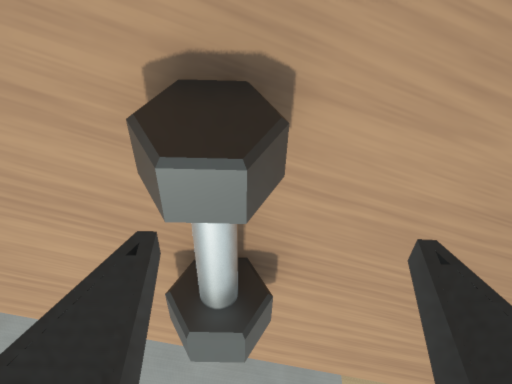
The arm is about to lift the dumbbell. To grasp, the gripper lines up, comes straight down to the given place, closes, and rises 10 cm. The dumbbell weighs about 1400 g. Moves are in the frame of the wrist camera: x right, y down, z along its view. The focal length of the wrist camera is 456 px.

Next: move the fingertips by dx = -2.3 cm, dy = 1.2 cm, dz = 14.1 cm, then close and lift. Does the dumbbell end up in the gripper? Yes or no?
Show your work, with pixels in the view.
Open fingertips: [171, 236] and [285, 239]
Their height above the table: 2.6 cm
Way in: clear.
The fingers overlap it by 1.6 cm from their tips.
Width at the pads: 2.4 cm
Once gripped, the pads press on it head-on.
Weight: about 1400 g
Center of mass: [215, 244], 0.2 cm horizontally from the middle of where it's gripped
The pads can hold that.
Answer: Yes

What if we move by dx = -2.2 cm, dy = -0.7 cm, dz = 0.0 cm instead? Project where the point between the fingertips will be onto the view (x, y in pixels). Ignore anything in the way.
[199, 217]

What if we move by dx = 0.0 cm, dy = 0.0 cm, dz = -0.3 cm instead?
[286, 247]
